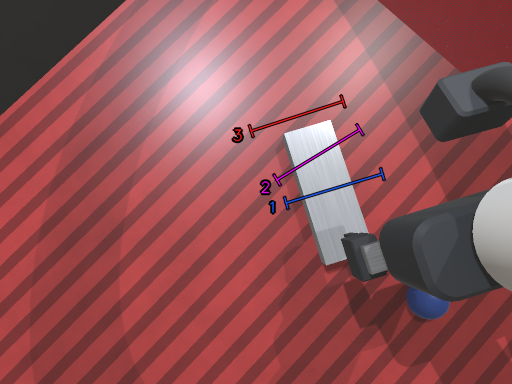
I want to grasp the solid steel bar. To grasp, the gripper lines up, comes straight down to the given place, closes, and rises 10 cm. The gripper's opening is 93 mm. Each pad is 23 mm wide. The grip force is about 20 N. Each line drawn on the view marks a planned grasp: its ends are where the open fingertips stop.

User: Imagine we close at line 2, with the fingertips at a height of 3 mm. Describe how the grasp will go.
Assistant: It swings in the fingers, since they grip too far from its center of mass.
